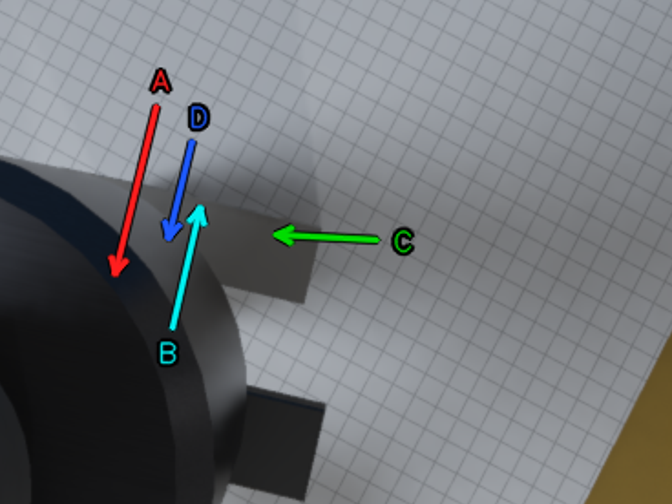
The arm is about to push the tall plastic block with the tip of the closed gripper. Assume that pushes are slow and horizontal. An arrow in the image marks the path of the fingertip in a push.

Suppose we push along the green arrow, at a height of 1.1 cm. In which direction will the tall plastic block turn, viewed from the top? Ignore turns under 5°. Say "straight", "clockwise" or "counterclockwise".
straight
